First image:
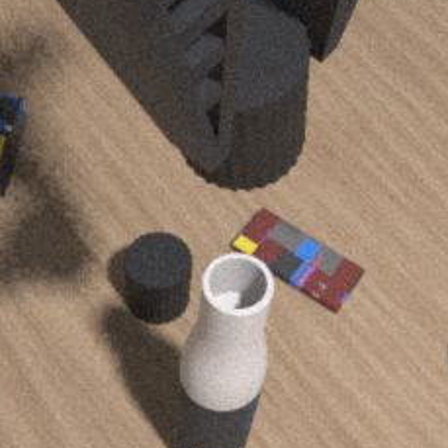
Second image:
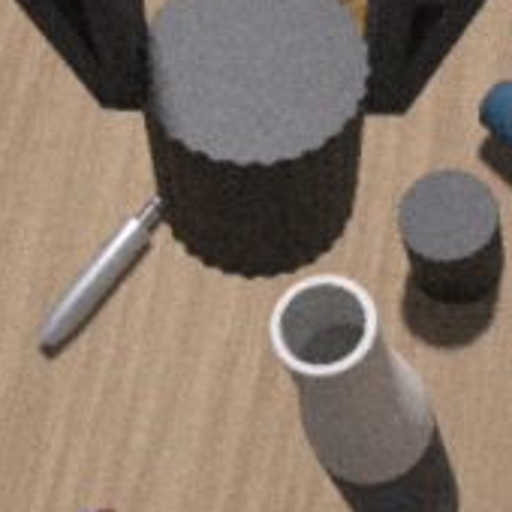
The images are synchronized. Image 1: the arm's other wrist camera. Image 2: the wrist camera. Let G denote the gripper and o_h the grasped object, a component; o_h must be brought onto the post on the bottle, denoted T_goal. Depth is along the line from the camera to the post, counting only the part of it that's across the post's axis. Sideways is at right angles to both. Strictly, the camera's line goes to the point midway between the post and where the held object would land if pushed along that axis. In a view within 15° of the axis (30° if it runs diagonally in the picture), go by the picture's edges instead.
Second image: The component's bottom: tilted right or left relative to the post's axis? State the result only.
left

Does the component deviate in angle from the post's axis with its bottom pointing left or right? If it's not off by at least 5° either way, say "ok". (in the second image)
left

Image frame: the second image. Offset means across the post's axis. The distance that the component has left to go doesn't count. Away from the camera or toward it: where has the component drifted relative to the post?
Toward it

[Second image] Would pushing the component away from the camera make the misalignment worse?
No
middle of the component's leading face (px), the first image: (241, 134)
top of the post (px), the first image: (238, 282)
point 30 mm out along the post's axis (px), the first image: (253, 199)
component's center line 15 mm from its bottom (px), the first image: (238, 83)
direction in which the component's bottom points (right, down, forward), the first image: [-0.04, 0.39, 0.92]
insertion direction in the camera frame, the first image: [-0.16, 0.53, 0.84]
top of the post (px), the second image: (322, 324)
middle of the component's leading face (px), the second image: (257, 189)
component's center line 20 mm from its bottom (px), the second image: (253, 84)
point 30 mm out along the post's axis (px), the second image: (276, 228)
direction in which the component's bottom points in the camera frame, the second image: [-0.04, 0.39, 0.92]
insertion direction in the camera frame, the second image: [0.16, 0.37, 0.91]
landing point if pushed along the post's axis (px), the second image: (333, 347)
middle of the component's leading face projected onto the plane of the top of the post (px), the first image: (221, 277)

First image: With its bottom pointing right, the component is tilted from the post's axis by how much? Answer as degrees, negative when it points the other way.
+6

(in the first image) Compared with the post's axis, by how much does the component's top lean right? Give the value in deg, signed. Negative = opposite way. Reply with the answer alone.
-6
